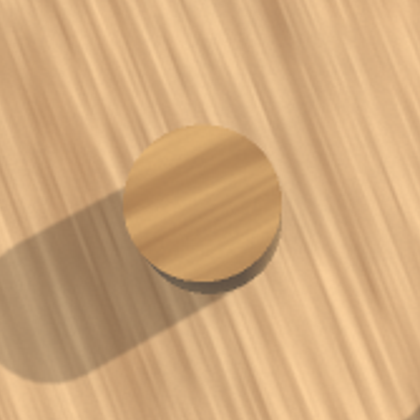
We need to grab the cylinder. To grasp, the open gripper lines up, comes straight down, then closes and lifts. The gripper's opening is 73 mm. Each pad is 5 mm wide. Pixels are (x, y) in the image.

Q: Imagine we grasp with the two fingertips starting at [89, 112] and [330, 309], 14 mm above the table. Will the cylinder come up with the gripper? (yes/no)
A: yes
